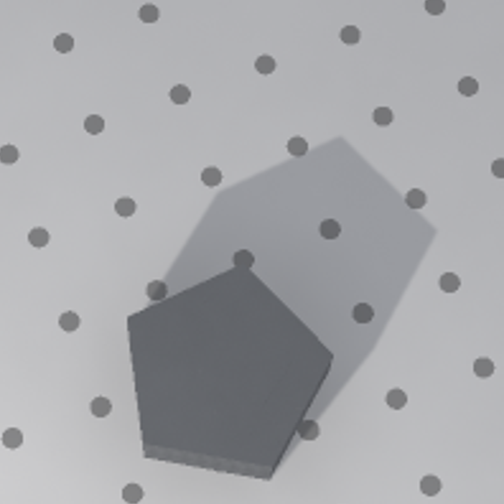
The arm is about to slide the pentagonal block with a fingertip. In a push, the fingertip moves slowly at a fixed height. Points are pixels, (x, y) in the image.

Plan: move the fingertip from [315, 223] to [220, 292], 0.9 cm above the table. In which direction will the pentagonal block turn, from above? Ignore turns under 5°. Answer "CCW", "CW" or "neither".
CCW
